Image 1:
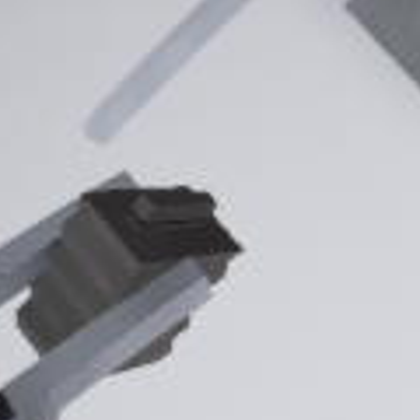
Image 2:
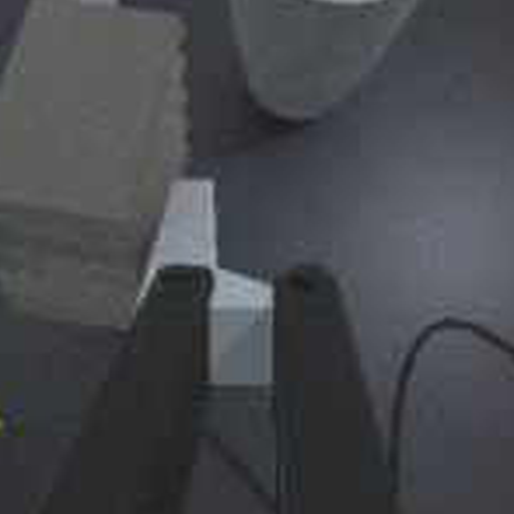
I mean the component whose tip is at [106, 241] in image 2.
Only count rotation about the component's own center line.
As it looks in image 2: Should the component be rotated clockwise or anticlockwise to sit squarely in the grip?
Anticlockwise
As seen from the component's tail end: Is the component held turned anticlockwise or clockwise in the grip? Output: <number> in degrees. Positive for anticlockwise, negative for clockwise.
-8.7
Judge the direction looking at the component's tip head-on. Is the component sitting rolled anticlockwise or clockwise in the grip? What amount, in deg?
8.7 degrees anticlockwise
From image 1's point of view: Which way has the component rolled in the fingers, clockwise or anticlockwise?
Anticlockwise
